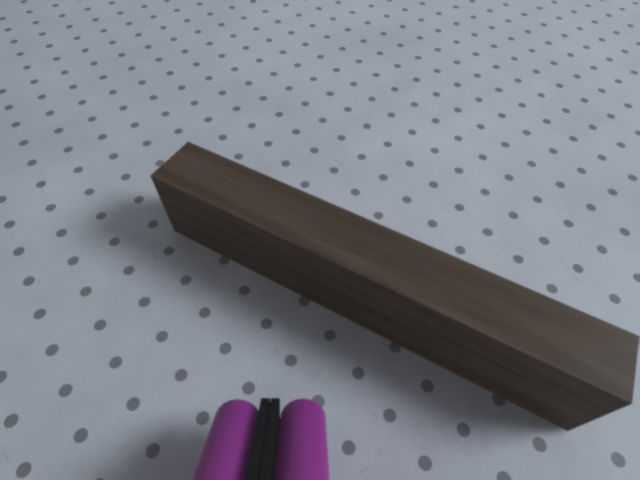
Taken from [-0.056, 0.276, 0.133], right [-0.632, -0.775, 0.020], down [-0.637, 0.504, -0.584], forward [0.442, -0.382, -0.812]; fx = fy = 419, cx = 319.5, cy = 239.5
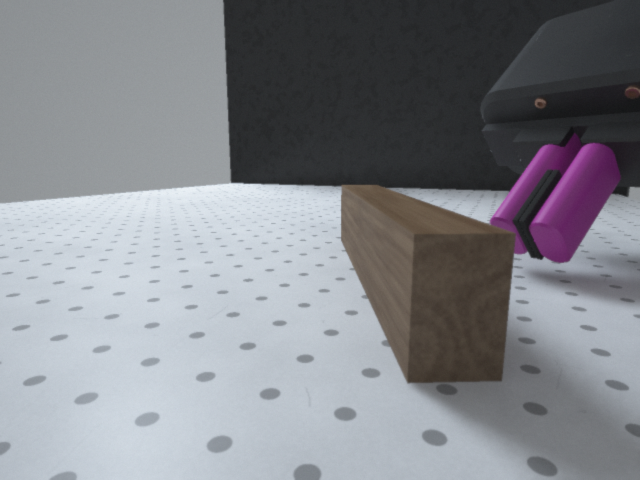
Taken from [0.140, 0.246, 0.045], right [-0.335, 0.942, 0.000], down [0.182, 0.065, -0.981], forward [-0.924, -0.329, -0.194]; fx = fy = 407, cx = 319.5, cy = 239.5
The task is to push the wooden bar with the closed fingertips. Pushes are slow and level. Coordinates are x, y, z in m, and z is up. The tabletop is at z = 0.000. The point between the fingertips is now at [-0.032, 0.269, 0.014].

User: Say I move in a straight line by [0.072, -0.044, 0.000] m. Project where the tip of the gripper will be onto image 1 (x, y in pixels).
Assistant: [255, 195]

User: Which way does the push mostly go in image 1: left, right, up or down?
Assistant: up

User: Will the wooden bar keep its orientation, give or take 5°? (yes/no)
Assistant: no

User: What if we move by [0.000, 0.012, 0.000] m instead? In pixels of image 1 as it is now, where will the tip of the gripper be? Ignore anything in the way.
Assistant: [230, 469]

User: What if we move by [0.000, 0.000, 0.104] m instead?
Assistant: [146, 88]

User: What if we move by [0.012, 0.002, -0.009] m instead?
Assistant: [245, 412]
